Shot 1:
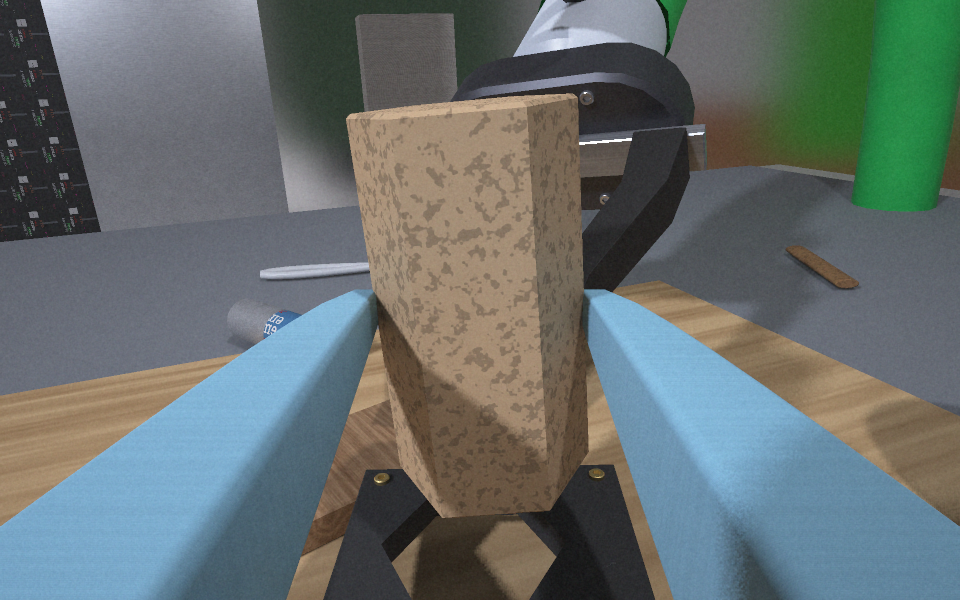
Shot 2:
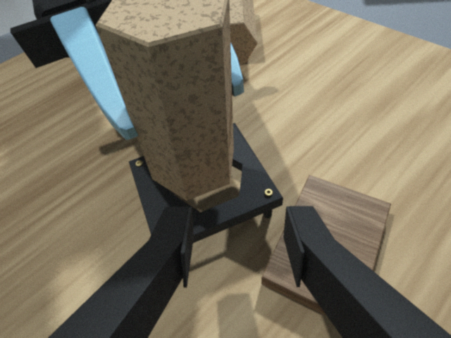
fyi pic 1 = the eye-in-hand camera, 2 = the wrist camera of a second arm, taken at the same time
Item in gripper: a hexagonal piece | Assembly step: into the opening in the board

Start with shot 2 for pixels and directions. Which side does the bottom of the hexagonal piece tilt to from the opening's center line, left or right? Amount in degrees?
left, 3 degrees

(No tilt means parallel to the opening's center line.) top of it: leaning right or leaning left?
right

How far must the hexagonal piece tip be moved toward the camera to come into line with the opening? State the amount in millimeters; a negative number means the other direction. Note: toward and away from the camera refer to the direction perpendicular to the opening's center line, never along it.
-5

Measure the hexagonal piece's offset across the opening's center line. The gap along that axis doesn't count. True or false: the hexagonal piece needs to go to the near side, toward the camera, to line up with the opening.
False

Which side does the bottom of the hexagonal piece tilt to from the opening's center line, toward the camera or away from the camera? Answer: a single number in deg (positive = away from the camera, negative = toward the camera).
0

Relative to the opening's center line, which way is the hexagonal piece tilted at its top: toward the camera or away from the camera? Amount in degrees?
0 degrees
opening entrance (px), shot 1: (473, 542)
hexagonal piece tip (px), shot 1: (494, 461)
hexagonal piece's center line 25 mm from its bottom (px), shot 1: (484, 360)
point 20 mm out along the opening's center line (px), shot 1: (469, 468)
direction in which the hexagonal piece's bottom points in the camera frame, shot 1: [0.09, 0.94, 0.34]
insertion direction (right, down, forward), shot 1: [0.04, 0.94, 0.34]
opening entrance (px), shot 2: (207, 177)
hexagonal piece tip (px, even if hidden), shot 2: (194, 164)
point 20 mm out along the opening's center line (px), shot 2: (202, 154)
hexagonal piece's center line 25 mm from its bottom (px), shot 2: (187, 127)
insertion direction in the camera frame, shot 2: [0.08, 0.60, 0.80]
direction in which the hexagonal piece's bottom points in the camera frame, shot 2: [0.04, 0.61, 0.79]
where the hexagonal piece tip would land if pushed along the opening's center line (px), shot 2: (200, 186)
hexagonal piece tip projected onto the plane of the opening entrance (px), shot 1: (497, 530)
